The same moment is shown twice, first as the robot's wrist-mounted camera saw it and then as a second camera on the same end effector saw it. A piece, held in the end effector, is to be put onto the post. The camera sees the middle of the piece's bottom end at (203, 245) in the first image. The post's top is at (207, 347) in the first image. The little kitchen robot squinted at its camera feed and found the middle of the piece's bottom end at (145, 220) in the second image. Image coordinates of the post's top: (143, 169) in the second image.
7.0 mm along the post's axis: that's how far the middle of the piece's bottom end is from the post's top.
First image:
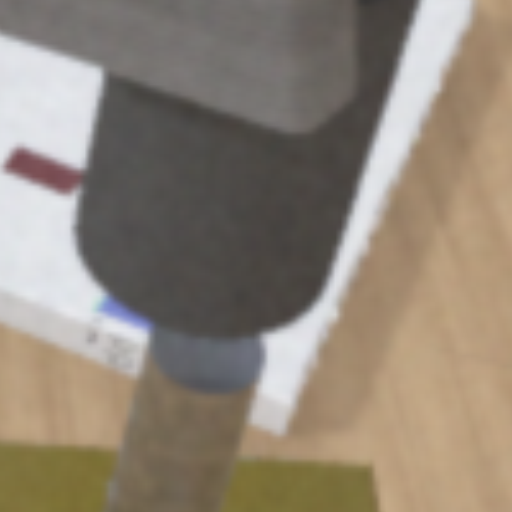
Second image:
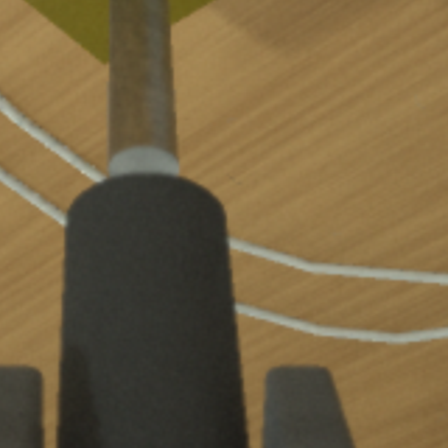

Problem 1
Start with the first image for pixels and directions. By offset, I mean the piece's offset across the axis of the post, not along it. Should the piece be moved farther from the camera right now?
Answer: No

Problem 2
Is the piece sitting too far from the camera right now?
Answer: Yes

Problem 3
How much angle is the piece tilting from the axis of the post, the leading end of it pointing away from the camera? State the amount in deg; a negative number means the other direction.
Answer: 0.0

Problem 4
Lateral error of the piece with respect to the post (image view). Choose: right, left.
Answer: Left

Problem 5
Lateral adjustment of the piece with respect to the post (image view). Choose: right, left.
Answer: Right
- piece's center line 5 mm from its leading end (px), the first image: (220, 180)
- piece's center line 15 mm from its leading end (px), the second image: (150, 387)
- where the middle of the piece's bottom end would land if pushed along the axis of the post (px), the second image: (143, 156)
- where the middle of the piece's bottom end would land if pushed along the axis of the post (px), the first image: (180, 329)

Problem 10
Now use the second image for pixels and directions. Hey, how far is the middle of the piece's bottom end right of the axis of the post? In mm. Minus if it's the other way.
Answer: 0.0
